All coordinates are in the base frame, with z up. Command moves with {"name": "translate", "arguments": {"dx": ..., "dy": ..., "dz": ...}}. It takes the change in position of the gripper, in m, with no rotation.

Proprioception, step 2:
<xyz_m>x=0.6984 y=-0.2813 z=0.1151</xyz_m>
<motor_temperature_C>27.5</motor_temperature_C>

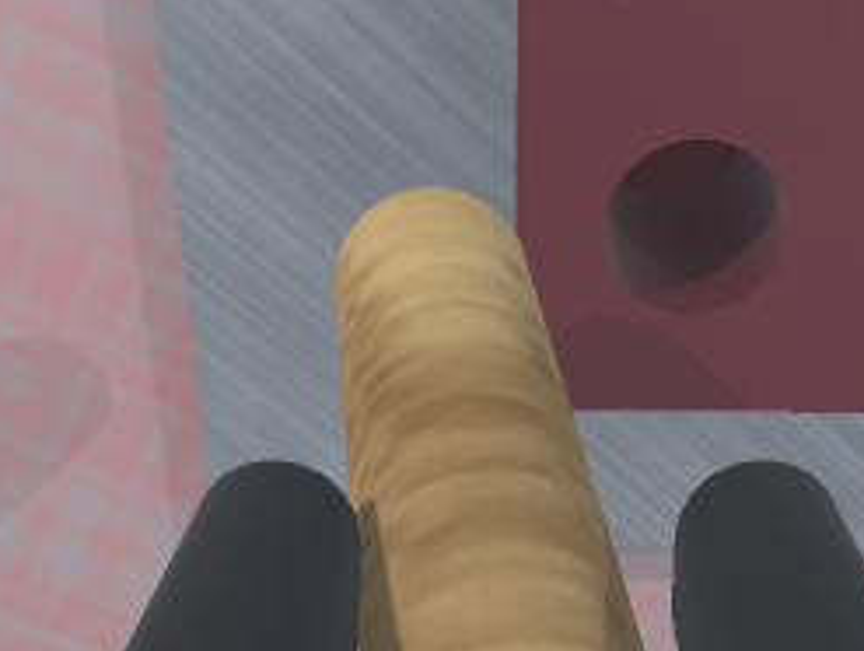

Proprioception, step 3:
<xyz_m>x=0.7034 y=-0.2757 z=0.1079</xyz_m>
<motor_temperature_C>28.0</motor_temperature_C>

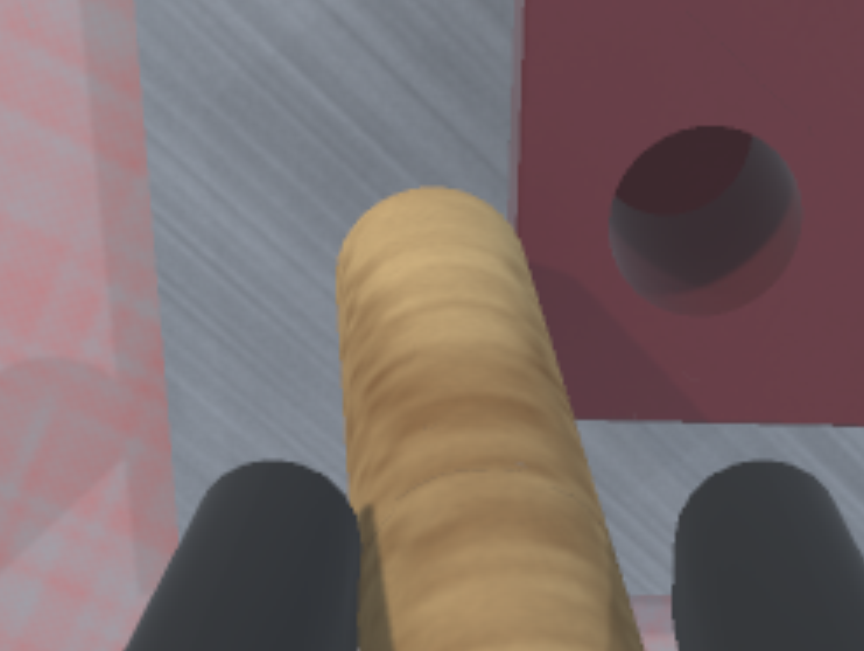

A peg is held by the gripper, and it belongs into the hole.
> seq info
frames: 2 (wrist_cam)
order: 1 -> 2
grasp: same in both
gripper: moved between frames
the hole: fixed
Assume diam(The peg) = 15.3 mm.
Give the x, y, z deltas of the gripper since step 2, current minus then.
x=0.0050 y=0.0056 z=-0.0072
